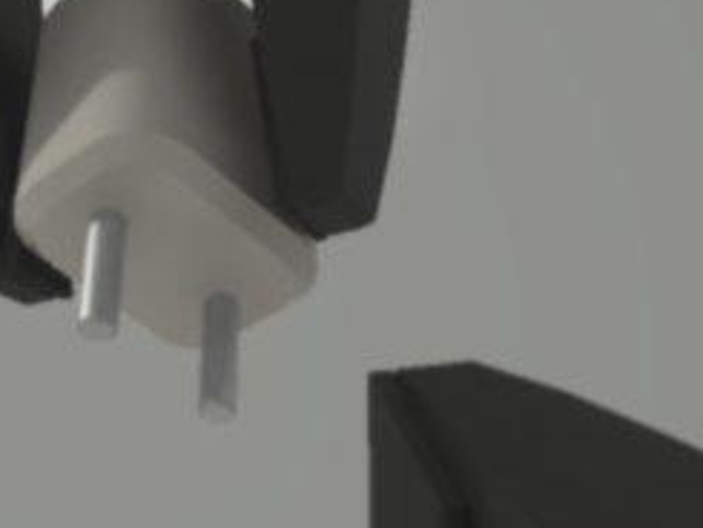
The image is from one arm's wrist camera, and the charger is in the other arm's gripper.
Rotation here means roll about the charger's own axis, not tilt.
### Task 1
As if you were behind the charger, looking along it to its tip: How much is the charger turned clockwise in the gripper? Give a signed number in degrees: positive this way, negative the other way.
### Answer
22.7
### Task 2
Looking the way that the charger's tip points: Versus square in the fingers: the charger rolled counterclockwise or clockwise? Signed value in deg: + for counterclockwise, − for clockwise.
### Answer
-22.7
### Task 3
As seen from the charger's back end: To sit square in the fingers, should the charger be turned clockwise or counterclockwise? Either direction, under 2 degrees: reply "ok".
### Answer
Counterclockwise
